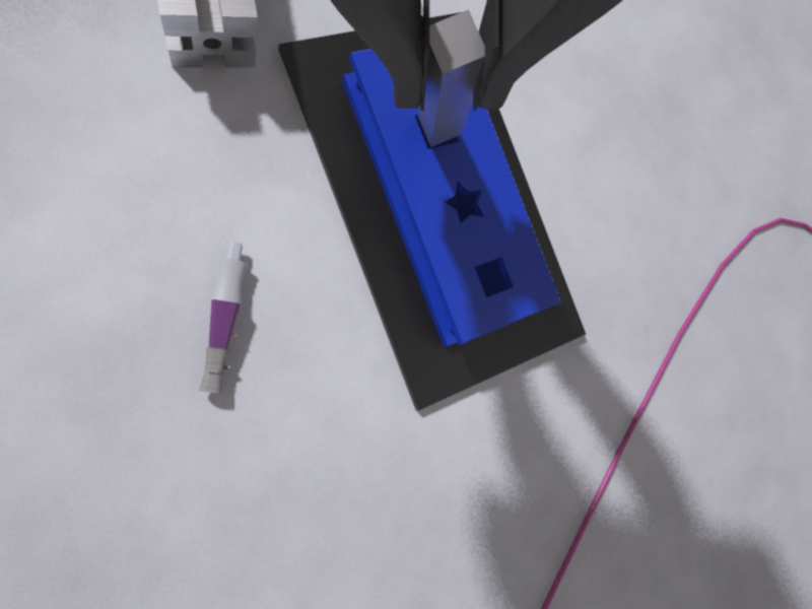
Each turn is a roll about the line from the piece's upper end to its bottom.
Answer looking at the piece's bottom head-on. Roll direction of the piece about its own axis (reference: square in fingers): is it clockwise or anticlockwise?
clockwise

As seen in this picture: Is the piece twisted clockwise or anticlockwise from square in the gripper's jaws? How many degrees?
23° anticlockwise

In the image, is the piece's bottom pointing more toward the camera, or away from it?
away
